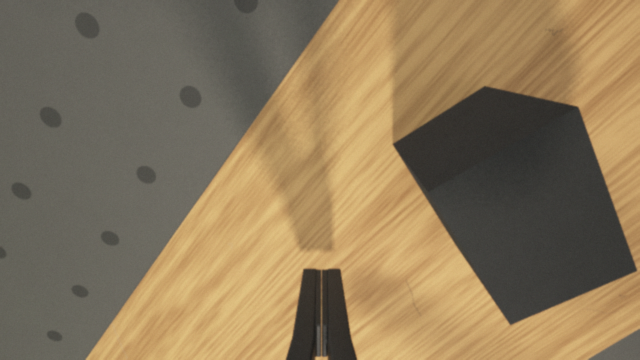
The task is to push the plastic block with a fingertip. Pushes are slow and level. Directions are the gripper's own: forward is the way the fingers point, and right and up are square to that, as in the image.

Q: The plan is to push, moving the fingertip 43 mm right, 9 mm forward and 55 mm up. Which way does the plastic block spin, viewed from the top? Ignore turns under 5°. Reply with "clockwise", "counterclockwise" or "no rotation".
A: clockwise

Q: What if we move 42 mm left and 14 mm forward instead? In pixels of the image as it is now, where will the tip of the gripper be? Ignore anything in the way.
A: (227, 257)
